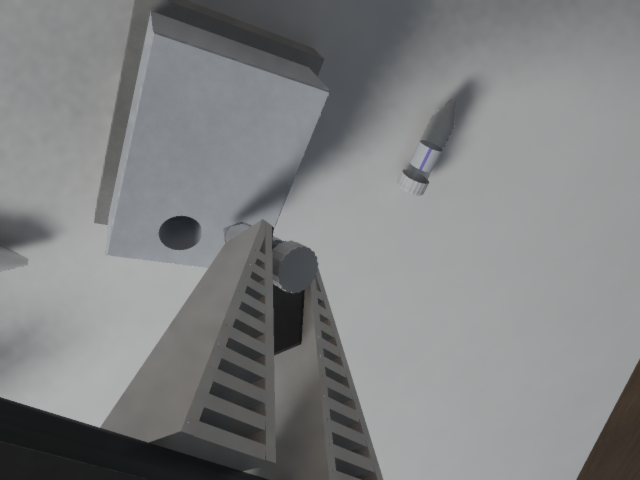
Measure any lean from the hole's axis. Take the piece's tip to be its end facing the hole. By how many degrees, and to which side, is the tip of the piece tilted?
21° to the left
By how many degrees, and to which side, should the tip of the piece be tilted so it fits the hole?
21° to the right
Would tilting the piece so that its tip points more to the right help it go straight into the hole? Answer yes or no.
yes
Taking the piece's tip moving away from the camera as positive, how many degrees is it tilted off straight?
15°
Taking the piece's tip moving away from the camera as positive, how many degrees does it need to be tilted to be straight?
-15°
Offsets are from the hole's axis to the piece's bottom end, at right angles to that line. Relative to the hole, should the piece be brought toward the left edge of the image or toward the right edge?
It should be brought toward the left edge.
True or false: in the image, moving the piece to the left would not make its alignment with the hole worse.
True
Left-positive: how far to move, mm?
13.6 mm
